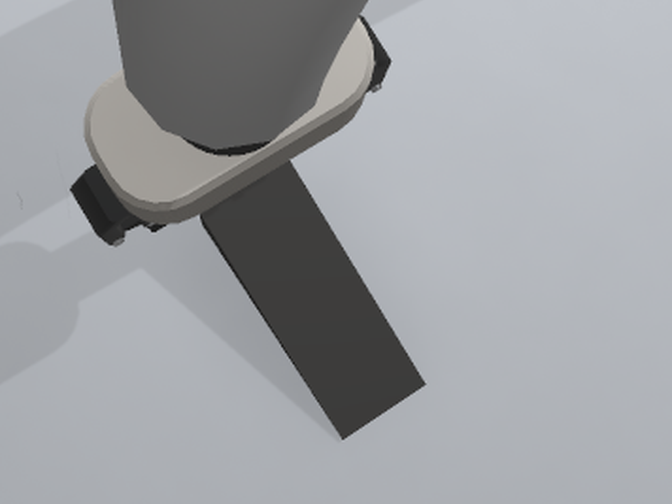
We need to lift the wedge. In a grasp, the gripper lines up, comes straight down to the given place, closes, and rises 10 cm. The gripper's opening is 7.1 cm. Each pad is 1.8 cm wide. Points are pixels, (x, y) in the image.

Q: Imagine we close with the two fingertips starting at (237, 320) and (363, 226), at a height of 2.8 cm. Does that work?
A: Yes
